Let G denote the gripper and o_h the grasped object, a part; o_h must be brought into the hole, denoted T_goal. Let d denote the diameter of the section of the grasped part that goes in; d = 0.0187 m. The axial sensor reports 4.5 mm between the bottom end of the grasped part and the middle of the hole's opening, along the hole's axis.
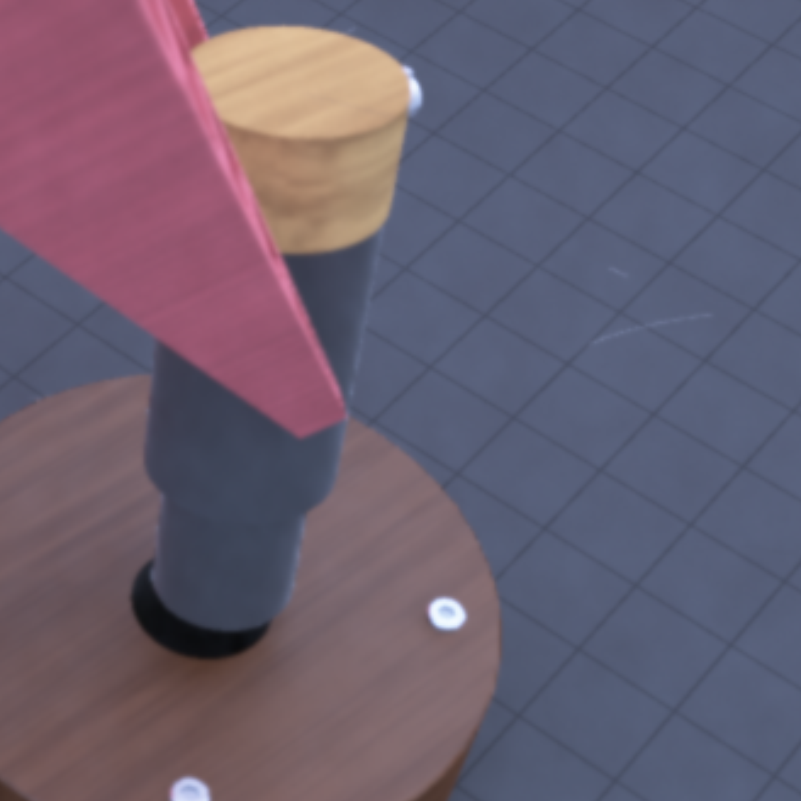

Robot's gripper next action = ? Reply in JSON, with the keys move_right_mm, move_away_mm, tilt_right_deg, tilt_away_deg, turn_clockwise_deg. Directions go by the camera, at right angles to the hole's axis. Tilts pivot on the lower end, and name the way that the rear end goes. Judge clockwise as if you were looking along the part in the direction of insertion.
{"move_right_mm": -2.1, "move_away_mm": 0.1, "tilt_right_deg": 3, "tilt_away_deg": -11, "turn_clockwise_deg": 0}
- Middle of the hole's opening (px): (202, 601)
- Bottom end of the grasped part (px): (221, 584)
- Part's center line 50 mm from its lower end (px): (268, 264)
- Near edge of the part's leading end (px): (211, 628)
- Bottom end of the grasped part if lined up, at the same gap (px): (206, 581)
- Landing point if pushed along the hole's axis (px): (217, 605)
